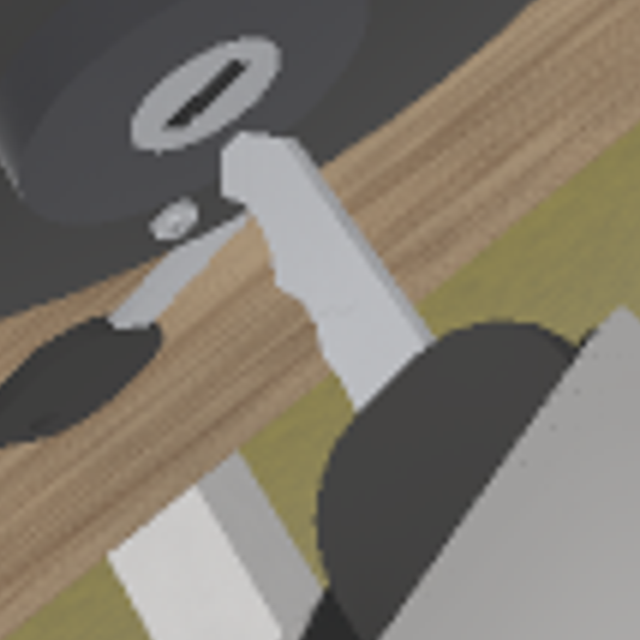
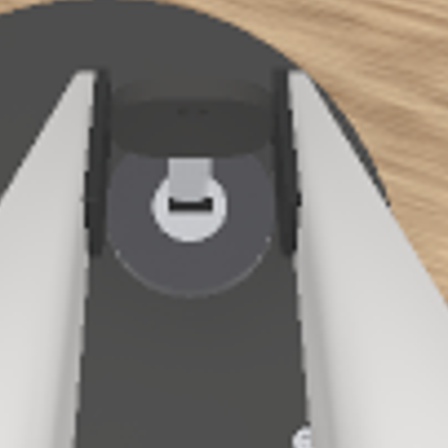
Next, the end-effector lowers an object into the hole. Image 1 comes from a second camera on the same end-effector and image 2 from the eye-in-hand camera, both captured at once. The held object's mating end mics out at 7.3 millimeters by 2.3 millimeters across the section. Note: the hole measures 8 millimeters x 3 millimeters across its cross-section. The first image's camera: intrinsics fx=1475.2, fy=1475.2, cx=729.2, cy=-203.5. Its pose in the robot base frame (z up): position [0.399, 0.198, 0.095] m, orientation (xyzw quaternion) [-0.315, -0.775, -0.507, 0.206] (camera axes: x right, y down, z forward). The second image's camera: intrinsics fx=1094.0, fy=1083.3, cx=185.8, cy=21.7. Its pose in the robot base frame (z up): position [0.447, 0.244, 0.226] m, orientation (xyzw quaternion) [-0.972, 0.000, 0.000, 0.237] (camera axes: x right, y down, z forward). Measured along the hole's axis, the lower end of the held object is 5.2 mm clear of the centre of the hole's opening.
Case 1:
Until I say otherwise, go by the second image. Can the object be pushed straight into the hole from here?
Yes. It's lined up and straight, so push it straight in.
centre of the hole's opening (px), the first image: (207, 95)
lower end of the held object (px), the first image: (238, 142)
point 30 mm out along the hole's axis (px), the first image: (404, 388)
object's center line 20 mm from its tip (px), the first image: (369, 337)
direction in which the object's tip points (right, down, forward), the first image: [-0.64, -0.66, 0.40]
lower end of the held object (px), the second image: (190, 196)
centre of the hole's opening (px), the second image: (189, 205)
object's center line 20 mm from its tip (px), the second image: (190, 157)
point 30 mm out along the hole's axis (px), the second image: (190, 147)
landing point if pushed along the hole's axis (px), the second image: (190, 205)
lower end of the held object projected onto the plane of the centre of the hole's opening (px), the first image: (206, 95)
